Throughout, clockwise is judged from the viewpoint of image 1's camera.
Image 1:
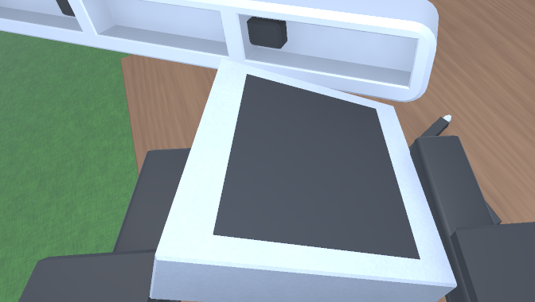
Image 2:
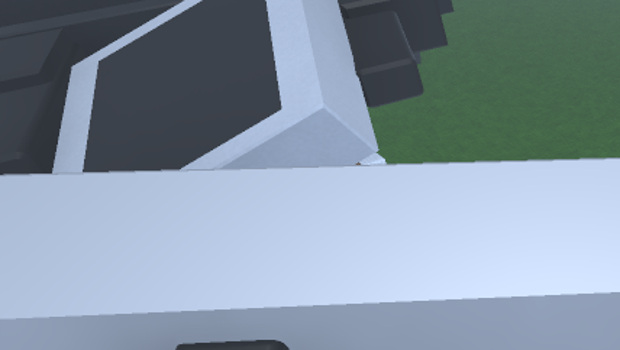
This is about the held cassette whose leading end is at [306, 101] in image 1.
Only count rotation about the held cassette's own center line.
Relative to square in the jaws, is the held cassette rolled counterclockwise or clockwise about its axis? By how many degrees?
clockwise, 21 degrees
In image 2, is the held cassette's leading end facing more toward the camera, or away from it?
toward
